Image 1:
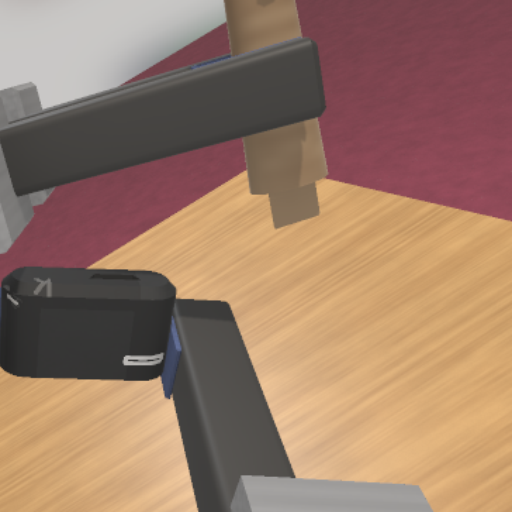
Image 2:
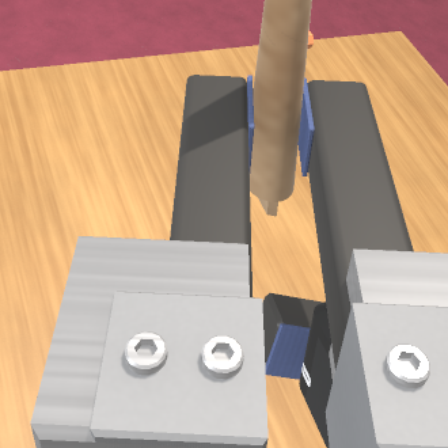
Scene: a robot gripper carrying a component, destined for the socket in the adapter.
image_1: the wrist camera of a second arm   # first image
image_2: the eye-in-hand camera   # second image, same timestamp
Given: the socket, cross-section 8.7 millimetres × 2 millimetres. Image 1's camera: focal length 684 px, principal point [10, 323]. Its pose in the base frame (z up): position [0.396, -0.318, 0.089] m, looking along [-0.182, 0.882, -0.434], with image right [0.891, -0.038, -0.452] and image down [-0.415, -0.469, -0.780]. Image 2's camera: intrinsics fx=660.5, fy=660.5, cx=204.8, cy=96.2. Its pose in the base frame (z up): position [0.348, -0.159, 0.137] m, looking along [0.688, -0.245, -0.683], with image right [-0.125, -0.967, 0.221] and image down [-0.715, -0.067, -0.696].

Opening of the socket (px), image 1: [114, 276]
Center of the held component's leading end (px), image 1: [294, 221]
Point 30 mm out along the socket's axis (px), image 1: [136, 88]
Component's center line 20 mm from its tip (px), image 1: [275, 104]
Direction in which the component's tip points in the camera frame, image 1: [0.28, 0.91, 0.30]
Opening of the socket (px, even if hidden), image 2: [354, 328]
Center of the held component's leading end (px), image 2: [265, 204]
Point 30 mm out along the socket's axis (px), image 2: [390, 165]
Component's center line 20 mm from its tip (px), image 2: [273, 129]
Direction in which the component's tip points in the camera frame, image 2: [-0.03, 0.82, 0.58]
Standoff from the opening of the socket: 7.8 mm
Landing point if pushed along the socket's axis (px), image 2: [259, 237]
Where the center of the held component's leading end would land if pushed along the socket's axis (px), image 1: [284, 263]

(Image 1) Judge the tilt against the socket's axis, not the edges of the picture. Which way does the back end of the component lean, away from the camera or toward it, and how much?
Away from the camera, 3 degrees.

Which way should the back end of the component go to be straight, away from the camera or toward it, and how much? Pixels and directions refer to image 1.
Toward the camera, 3 degrees.

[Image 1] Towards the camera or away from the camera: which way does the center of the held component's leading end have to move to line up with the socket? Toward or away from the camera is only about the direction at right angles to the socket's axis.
Towards

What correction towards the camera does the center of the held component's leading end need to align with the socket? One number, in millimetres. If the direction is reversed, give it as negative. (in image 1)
17.7

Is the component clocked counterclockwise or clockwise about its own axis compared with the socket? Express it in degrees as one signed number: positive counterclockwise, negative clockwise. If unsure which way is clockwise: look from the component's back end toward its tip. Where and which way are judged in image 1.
8

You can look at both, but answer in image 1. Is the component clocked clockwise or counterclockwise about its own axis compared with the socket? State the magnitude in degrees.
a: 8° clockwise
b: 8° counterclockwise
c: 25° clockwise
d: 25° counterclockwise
b

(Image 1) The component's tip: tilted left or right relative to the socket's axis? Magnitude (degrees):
Right, 21°

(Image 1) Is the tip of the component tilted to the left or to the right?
The tip is tilted to the right.

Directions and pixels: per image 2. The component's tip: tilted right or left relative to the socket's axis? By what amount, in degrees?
Right, 1°
